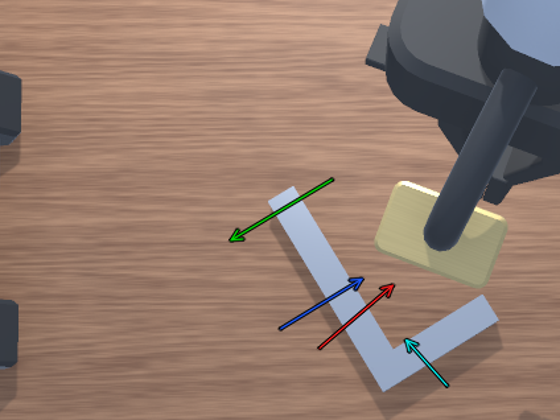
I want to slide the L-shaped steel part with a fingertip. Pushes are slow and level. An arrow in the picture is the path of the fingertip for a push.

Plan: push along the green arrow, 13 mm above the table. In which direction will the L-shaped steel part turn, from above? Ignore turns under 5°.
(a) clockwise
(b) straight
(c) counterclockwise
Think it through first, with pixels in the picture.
The push goes from [332, 179] to [231, 239].
In the picture, it goes mostly left.
The center of mass is at [372, 303].
The push's line passes above the center of mass.
Pushing left, above the center of mass, turns it counterclockwise.
Answer: c
